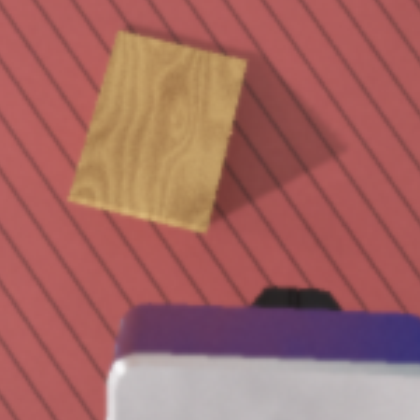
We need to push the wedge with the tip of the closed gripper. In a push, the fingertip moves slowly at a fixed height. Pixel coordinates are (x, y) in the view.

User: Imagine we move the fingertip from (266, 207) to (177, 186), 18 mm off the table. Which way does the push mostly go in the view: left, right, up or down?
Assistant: left

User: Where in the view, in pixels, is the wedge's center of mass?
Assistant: (156, 151)

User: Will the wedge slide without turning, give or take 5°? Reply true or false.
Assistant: false
